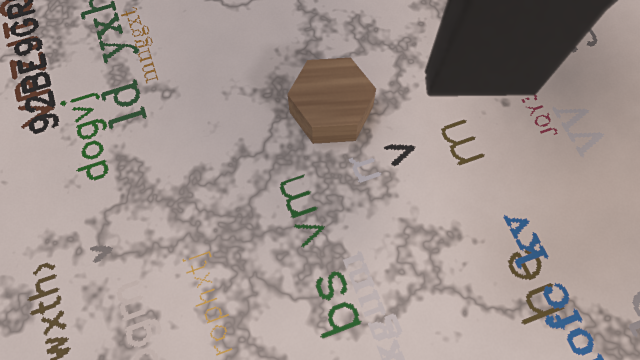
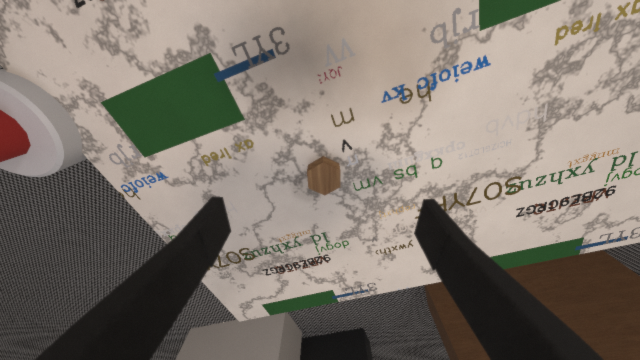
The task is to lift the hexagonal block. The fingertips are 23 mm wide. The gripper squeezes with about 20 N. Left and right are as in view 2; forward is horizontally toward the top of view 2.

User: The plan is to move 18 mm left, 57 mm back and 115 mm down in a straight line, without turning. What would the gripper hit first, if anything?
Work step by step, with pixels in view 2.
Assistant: Path of the gripper's tip: [322, 215] to [306, 191]
Height above the table: 105 mm to -11 mm
After 118 mm, a finger hits the table at [356, 183].
Answer: The table
